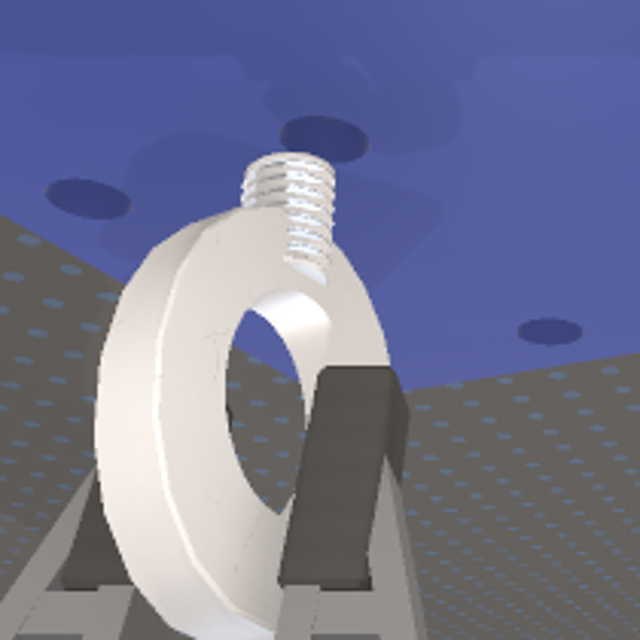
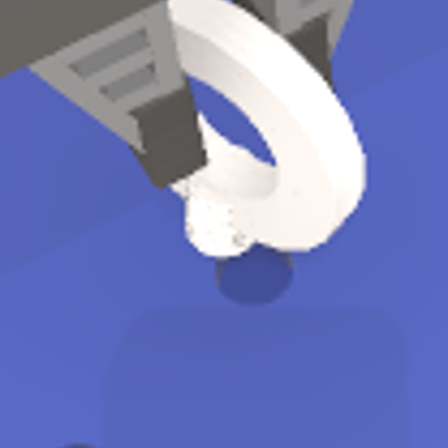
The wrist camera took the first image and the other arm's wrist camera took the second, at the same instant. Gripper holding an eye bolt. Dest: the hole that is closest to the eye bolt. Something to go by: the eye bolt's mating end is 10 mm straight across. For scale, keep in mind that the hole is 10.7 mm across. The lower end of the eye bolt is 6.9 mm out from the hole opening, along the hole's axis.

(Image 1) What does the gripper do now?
Swing the eye bolt's back end 6.9° to the left and 2.3° further from the camera, pivoting on its tip. Move the eye bolt 2.9 mm to the right and 3.7 mm further from the camera. Then slide it straight in.
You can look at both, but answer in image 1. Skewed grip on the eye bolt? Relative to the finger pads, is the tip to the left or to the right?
Left
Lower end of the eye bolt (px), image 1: [290, 173]
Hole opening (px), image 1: [324, 140]
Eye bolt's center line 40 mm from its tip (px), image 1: [251, 595]
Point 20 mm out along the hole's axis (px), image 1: [288, 306]
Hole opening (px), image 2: [254, 269]
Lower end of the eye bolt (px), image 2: [223, 226]
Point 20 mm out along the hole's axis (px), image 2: [241, 199]
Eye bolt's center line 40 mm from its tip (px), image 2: [229, 42]
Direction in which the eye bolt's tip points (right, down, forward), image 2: [-0.11, 0.60, 0.79]
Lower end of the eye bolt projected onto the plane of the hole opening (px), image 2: [227, 250]
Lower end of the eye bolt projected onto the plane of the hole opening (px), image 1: [303, 120]
